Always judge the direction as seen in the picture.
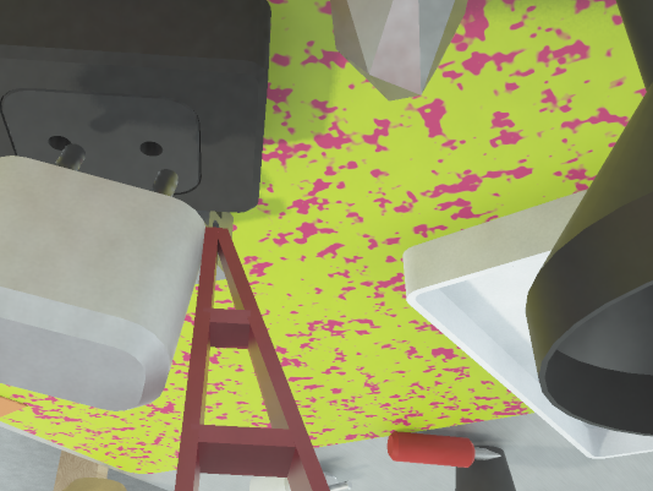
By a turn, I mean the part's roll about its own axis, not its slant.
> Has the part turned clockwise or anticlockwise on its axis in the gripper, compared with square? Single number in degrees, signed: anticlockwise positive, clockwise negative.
-10
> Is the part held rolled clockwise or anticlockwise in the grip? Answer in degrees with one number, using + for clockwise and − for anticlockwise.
10
